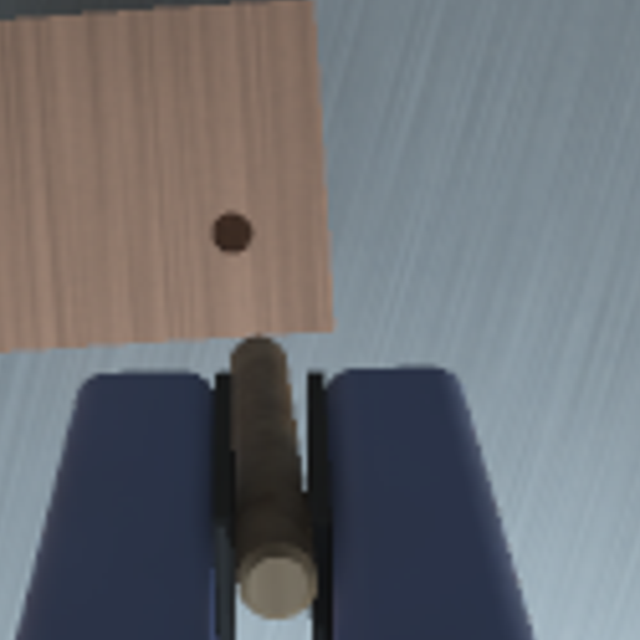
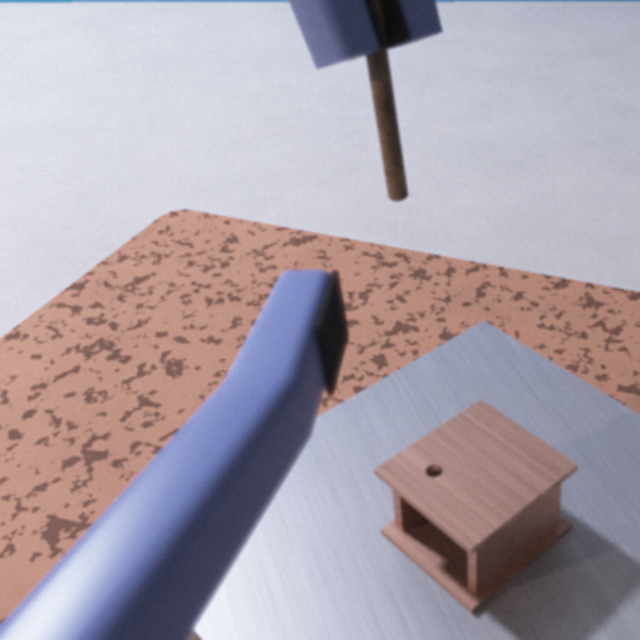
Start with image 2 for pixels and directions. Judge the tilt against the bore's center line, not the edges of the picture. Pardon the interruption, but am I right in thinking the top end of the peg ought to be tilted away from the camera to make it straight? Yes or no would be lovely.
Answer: No

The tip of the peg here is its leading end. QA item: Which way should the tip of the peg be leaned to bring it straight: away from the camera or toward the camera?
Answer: The tip should be leaned 4° away from the camera.

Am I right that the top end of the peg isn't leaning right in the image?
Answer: Yes

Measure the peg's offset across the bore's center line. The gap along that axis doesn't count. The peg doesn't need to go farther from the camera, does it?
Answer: No, it doesn't.

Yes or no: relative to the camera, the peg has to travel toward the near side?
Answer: Yes

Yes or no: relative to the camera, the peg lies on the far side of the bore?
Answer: Yes

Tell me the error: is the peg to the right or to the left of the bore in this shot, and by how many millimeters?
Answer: To the left, 4.4 millimeters

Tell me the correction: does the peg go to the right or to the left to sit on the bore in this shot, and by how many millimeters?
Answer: To the right, 4.4 millimeters

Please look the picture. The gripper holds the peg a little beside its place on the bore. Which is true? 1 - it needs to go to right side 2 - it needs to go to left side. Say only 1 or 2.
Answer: 1
